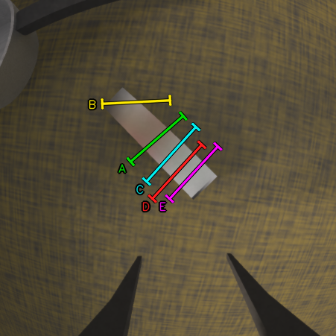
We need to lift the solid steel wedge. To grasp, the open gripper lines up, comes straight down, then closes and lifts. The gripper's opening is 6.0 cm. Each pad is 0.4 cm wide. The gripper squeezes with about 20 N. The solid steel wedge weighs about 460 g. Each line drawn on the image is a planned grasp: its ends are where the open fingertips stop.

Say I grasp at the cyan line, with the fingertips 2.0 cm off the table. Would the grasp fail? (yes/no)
no
